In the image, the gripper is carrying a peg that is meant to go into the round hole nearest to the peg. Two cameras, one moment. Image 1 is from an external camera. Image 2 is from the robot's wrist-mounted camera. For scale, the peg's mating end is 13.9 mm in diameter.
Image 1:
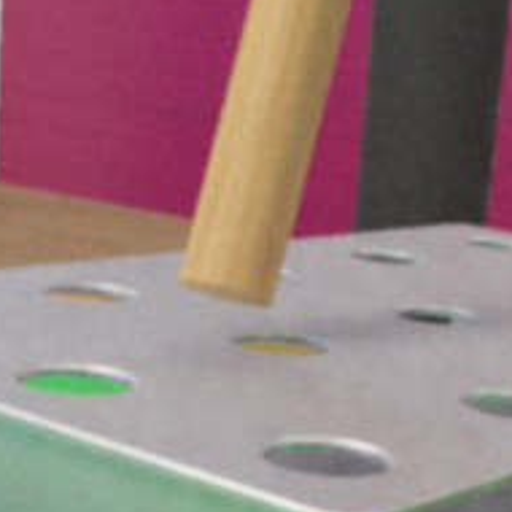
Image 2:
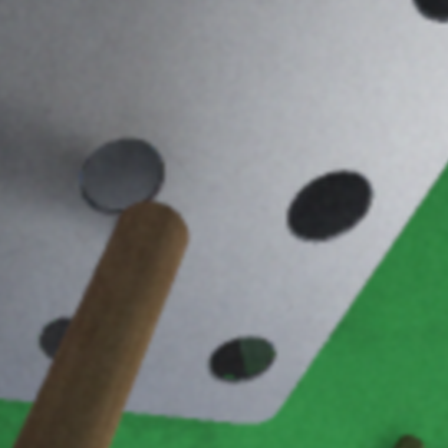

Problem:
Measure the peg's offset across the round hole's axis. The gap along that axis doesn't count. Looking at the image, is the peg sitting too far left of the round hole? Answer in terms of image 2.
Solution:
No
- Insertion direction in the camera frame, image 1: [-0.09, 0.97, 0.23]
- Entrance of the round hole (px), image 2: (122, 179)
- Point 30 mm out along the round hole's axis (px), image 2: (137, 293)
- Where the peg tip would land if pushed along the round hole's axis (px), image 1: (221, 340)
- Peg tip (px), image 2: (152, 234)
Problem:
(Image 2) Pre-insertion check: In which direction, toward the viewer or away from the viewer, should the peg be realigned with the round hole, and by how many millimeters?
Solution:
Toward the viewer, 7.9 mm
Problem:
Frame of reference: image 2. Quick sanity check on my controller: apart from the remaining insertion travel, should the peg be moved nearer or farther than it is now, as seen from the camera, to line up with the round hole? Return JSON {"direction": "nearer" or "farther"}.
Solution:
{"direction": "nearer"}
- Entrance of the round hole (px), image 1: (281, 342)
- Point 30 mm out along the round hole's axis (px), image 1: (298, 137)
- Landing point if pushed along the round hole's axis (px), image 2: (148, 210)
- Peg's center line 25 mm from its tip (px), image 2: (112, 327)
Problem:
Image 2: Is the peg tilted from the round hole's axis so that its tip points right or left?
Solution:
Right
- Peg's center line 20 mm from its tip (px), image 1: (259, 161)
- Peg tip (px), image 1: (225, 293)
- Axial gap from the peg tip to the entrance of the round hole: 0.0069 m
